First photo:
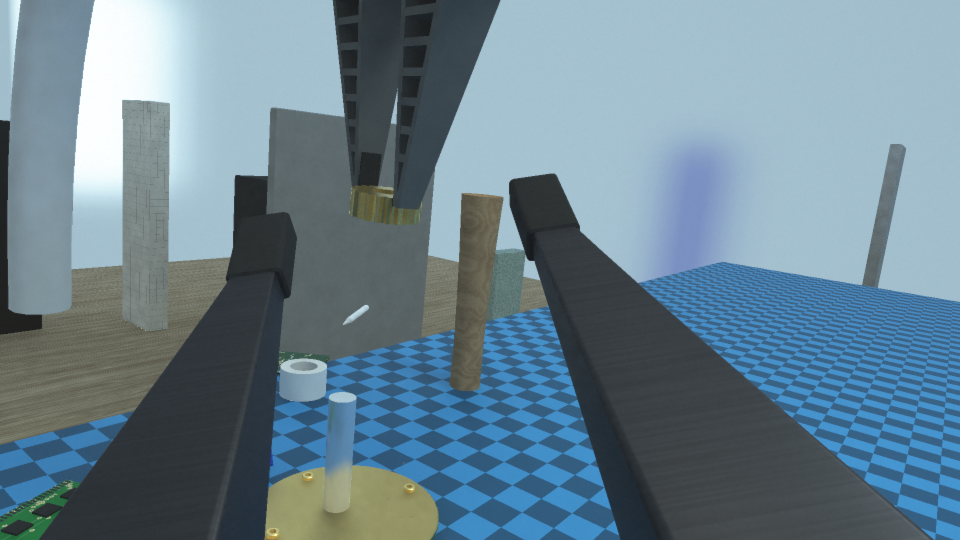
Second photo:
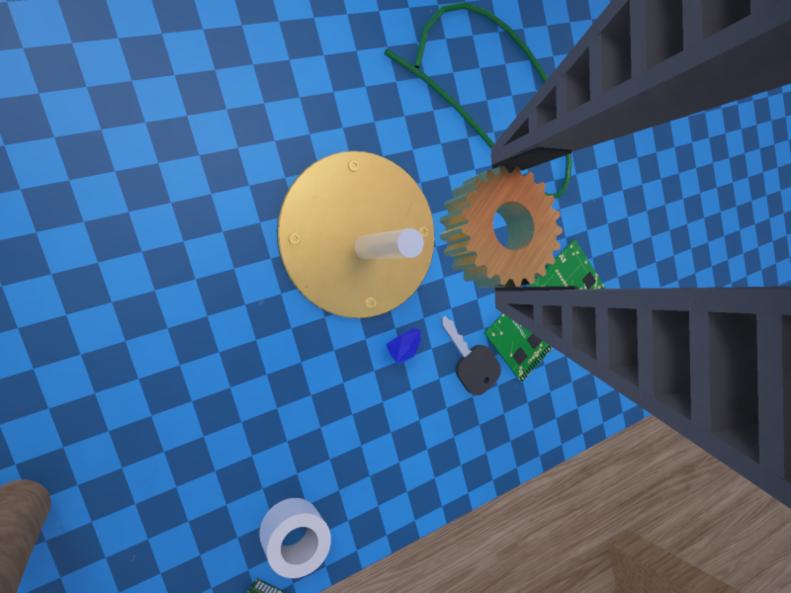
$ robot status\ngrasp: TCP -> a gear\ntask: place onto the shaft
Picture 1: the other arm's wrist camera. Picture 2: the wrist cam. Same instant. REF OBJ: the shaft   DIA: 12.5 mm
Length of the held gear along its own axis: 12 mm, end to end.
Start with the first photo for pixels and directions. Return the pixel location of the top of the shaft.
(342,397)
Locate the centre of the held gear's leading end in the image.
(384,217)
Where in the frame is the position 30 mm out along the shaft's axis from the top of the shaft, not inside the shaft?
(346,334)
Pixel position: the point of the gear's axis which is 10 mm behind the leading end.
(387,195)
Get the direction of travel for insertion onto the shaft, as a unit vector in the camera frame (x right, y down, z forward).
[-0.09, 0.98, 0.17]
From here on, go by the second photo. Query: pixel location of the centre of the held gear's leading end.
(489,232)
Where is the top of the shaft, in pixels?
(410,243)
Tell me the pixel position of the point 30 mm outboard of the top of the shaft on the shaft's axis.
(445,239)
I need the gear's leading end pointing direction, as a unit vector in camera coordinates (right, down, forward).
[-0.41, 0.05, 0.91]
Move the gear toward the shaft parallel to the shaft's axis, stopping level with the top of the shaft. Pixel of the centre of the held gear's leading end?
(377,244)
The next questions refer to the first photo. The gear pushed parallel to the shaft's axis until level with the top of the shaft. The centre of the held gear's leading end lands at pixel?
(372,391)
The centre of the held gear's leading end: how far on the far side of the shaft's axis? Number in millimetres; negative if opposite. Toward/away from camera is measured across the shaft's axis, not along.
7.9
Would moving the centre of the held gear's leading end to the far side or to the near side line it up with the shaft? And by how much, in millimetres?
near side, 7.9 mm
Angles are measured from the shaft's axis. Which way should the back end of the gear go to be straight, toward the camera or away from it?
Away from the camera, by 5°.
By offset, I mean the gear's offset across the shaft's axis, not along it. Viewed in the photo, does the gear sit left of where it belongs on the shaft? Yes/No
No
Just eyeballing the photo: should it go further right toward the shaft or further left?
It should go further left.
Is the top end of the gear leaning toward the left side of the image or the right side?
Right side
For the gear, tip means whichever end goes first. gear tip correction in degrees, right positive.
3
